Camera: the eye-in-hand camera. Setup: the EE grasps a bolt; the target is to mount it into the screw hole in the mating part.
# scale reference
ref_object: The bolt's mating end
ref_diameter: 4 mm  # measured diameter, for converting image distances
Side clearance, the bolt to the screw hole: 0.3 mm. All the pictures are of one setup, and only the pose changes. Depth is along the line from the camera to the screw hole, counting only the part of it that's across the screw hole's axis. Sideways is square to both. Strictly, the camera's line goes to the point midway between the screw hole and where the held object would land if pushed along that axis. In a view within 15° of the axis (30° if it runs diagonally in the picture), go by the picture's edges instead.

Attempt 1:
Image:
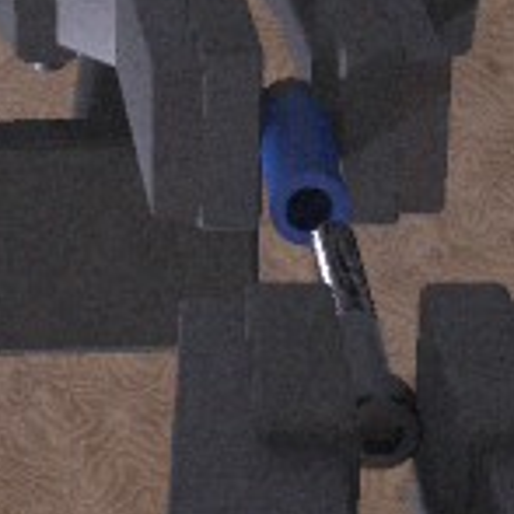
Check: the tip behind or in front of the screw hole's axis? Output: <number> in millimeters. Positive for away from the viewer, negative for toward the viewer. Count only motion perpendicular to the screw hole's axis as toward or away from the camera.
-1.3
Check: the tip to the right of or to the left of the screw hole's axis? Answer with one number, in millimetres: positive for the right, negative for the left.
1.5
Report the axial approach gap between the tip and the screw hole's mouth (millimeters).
9.2 mm

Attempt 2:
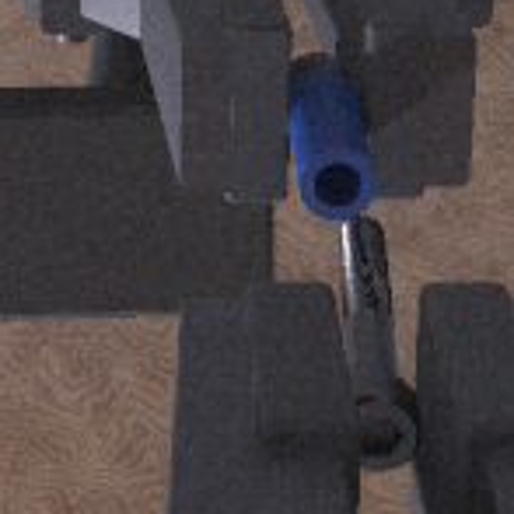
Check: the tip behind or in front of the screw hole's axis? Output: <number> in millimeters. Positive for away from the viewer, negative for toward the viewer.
-0.9
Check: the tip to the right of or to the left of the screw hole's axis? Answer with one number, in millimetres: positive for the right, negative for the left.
1.1
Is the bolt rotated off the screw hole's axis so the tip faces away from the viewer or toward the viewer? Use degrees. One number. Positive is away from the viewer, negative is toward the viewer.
1
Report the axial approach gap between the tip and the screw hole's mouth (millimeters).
12.0 mm

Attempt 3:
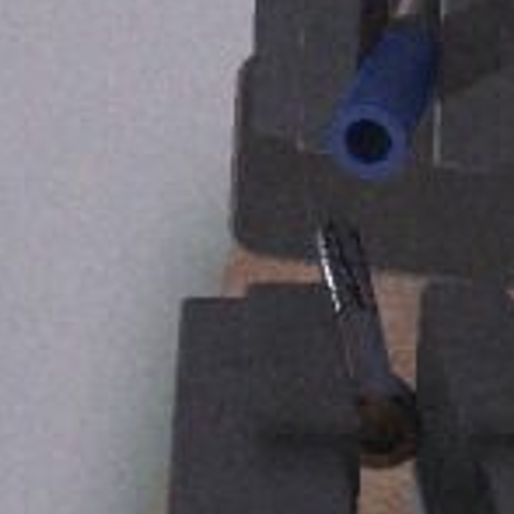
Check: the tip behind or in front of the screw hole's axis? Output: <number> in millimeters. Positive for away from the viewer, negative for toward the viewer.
2.8
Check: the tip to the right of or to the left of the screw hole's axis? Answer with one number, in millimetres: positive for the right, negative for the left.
1.4
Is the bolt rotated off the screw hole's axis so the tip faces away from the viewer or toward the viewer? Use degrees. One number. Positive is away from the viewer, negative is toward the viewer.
9
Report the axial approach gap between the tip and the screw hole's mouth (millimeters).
13.2 mm

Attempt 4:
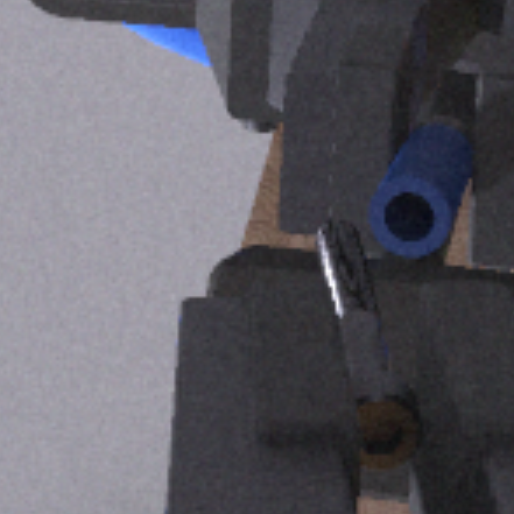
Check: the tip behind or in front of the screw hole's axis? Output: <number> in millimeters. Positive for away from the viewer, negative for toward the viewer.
2.7
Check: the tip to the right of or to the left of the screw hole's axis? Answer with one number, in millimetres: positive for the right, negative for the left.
-4.5
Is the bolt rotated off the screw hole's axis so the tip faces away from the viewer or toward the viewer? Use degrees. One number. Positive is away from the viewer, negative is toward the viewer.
-1
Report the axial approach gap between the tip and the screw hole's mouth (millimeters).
6.8 mm

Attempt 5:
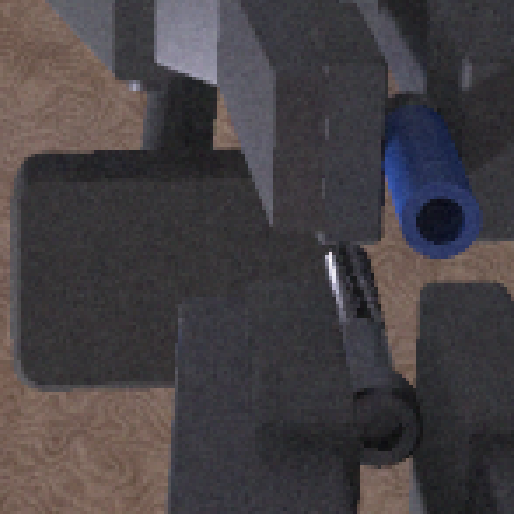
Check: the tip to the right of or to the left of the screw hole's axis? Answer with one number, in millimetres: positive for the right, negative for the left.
-8.9
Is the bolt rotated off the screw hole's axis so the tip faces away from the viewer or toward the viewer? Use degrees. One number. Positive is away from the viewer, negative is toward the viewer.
3
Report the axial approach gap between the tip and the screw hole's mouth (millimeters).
6.5 mm

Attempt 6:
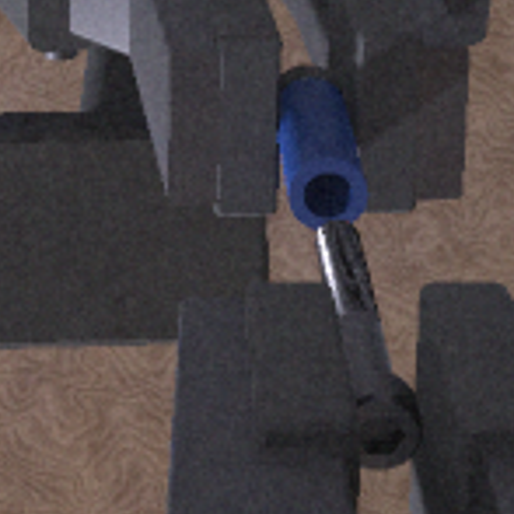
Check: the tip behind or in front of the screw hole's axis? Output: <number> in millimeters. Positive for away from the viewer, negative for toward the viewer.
0.0
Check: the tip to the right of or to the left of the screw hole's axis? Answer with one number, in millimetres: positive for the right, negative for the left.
0.0
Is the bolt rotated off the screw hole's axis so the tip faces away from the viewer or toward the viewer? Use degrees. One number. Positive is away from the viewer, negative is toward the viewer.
0
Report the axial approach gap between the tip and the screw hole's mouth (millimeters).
8.9 mm

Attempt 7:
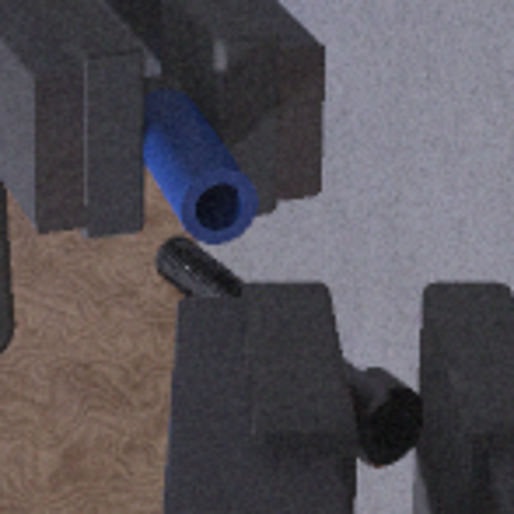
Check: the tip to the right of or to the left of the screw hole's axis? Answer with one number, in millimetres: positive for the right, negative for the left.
-6.6
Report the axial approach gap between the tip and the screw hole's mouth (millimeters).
8.8 mm

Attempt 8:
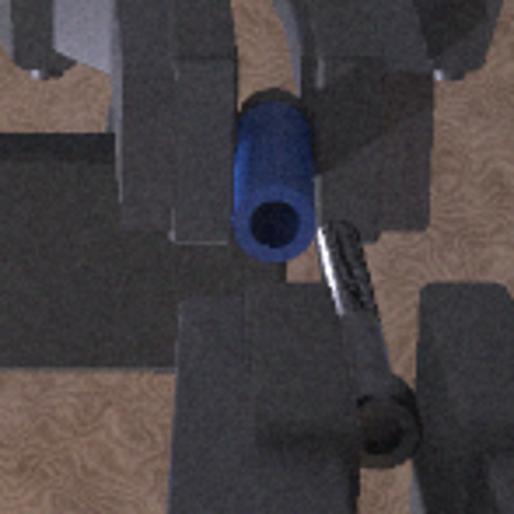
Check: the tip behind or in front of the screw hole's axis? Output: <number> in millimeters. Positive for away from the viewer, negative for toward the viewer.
0.7
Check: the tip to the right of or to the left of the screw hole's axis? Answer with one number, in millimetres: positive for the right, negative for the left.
5.4
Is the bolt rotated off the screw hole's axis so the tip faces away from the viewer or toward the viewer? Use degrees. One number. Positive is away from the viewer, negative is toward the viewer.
-1
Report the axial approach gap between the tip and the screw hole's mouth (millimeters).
2.0 mm
